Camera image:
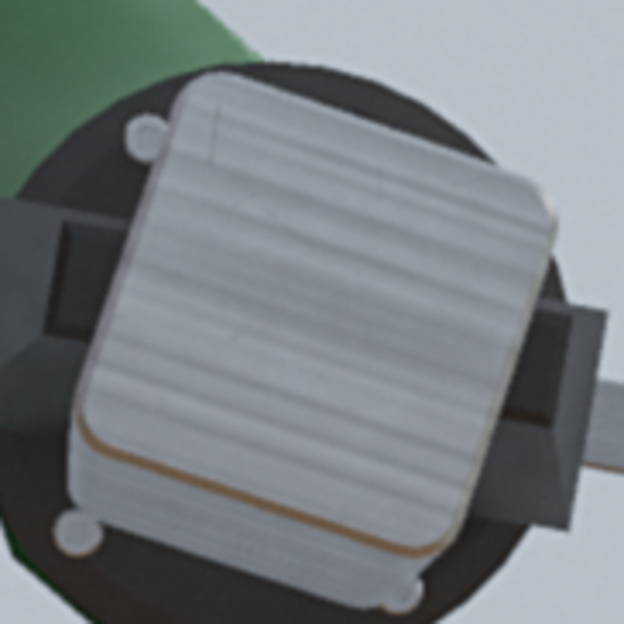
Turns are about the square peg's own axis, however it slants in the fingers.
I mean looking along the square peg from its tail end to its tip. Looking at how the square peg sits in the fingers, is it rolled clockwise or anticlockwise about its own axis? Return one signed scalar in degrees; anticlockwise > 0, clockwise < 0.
9
